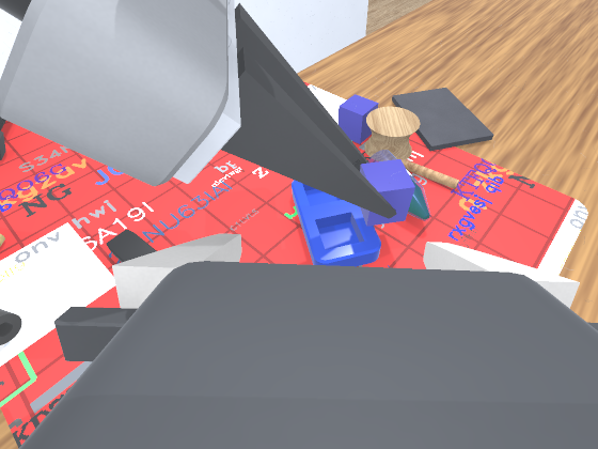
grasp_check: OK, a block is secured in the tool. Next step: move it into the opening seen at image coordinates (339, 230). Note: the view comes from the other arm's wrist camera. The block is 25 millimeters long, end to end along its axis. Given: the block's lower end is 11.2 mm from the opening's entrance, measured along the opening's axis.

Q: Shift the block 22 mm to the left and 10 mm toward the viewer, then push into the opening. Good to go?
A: No. Roll the block 5° anticlockwise, as seen from its upper end. Then make that move, and slide it straight in.
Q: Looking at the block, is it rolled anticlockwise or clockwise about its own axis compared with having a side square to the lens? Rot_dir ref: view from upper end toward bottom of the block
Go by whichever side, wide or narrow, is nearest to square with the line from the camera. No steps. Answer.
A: Anticlockwise
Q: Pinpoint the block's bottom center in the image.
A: [380, 209]
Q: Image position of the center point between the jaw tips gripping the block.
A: [385, 197]
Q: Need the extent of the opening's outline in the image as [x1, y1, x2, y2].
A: [314, 211, 364, 250]
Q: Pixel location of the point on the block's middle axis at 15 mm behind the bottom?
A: [384, 190]
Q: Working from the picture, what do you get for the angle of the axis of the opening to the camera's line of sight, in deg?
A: 39
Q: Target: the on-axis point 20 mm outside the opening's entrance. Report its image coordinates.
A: [340, 206]
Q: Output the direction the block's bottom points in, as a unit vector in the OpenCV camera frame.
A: [0.00, 0.62, 0.78]
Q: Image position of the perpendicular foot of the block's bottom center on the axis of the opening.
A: [339, 217]
